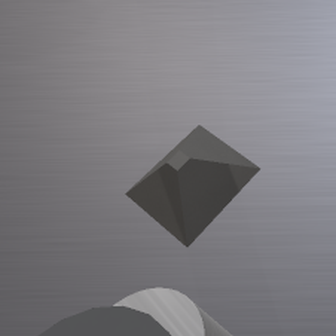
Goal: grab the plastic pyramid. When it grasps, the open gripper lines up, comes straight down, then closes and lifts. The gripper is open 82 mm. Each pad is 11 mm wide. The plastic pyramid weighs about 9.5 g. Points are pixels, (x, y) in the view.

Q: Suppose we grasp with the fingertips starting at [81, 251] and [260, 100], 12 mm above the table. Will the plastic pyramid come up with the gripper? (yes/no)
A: no
